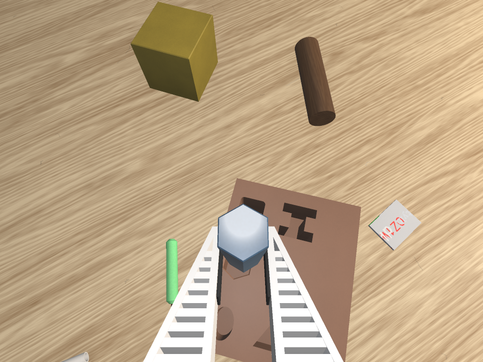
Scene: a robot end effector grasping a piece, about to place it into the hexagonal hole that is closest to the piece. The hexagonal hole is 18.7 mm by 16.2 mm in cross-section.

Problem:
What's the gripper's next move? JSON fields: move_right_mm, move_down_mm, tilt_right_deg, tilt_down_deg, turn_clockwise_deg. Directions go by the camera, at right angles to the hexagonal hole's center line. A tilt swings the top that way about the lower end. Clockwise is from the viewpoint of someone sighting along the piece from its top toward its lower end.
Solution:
{"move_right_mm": -3.7, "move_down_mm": -0.6, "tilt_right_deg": 0, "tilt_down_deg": -3, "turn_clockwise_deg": 14}
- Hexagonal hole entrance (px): (237, 263)
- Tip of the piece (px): (243, 256)
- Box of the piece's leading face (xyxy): [229, 241, 257, 271]
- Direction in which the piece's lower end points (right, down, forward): [0.00, 0.34, 0.94]
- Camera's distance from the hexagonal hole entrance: 18.8 cm

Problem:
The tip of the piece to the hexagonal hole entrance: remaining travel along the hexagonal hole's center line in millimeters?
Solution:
Hard to tell when looking along the axis: about 24 to 44 mm. A look from the side would help.
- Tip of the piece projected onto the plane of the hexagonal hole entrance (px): (243, 264)
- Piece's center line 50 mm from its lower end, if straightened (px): (243, 236)
